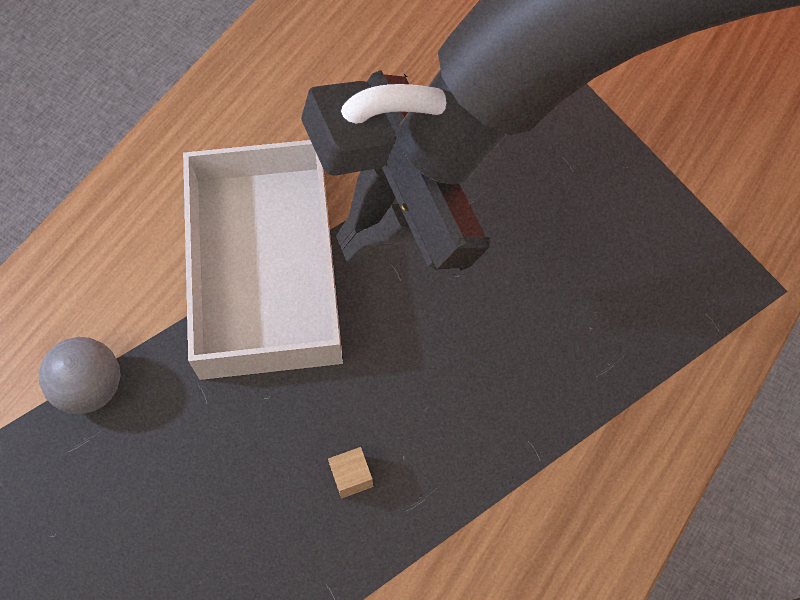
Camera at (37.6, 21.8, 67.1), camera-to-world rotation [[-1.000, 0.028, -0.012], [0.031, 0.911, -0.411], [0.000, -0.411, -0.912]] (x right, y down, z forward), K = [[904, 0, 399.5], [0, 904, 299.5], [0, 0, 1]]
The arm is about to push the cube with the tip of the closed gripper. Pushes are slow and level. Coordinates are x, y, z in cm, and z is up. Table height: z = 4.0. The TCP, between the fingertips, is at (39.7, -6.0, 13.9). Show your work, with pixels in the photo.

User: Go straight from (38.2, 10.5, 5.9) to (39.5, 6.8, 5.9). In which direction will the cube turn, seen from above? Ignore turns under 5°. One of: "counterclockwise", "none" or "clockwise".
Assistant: Center of mass: (350, 472)
Path: (384, 523) to (364, 467)
Looking along the push, its line passes 1.0 cm right of the center of mass.
Pushing on the right turns it counterclockwise.
Answer: counterclockwise
